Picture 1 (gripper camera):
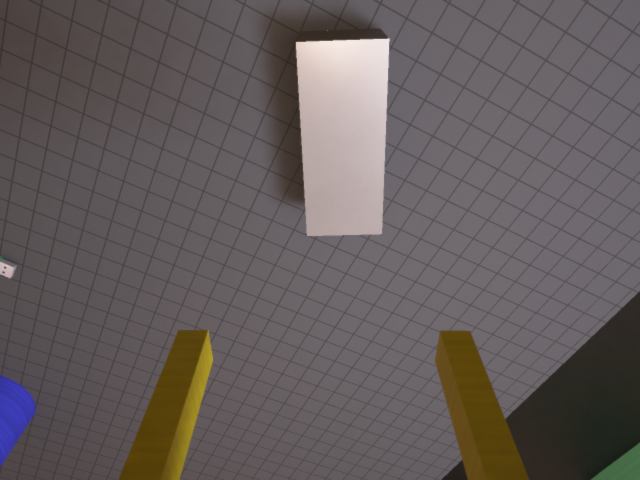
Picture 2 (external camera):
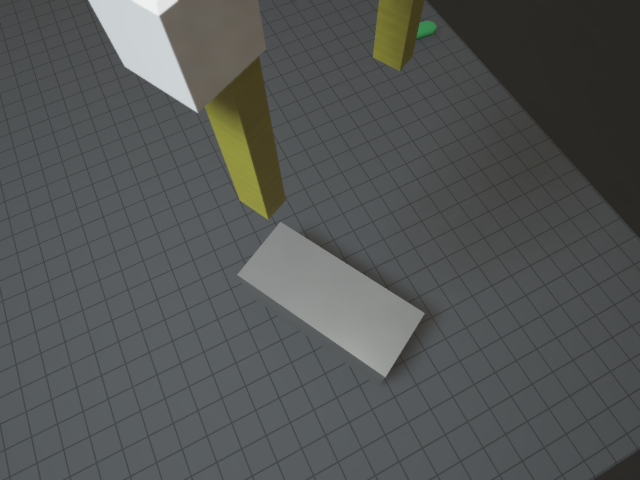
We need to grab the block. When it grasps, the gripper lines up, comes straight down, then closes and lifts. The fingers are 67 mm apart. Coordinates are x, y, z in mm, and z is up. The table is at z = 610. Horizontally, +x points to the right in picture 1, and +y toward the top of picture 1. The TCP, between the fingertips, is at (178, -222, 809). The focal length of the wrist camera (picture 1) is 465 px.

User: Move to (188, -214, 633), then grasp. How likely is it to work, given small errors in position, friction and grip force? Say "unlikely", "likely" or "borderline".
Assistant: likely

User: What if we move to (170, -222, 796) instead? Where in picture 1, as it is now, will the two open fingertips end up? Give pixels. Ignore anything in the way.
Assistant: (193, 314) and (402, 315)

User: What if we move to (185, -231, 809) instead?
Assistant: (236, 365) and (454, 366)

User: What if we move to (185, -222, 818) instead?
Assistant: (229, 364) and (467, 365)

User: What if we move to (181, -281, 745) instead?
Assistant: (259, 341) and (399, 342)
